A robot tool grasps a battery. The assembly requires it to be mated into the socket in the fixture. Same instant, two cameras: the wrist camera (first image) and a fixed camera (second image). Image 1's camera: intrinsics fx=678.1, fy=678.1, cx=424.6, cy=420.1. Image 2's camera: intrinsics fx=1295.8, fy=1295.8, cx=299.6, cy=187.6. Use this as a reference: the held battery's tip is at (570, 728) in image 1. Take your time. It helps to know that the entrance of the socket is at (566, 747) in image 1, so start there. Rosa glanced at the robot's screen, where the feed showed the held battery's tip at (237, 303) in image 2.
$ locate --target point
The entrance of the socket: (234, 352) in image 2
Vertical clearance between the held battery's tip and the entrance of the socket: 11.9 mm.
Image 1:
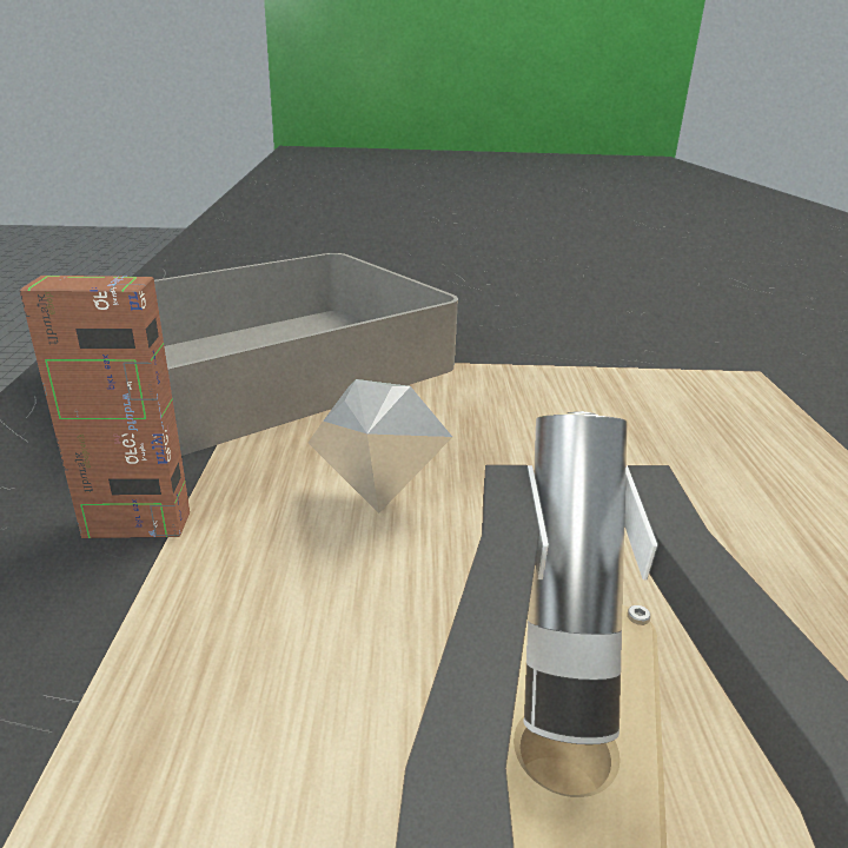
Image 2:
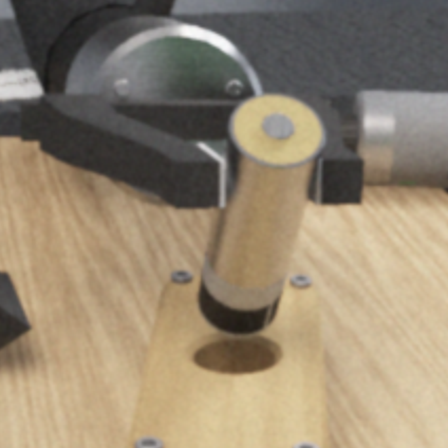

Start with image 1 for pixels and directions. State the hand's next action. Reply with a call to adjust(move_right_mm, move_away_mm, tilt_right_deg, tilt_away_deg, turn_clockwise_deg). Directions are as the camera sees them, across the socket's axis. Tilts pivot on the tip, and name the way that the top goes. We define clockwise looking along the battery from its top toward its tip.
adjust(-0.2, 4.3, 9, -33, 0)
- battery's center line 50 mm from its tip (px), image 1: (578, 504)
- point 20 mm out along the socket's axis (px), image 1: (577, 688)
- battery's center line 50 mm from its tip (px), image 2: (264, 185)
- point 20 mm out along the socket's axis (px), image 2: (237, 280)
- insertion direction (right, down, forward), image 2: [-0.05, 0.94, 0.32]
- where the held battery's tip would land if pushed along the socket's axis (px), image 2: (236, 345)
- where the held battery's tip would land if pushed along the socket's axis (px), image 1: (563, 763)

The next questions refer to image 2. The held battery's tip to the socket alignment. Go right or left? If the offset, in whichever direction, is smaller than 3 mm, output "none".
none

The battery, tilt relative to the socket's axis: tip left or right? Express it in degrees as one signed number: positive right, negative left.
-6.0

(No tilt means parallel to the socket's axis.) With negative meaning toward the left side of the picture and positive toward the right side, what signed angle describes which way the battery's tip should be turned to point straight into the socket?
+6.0°
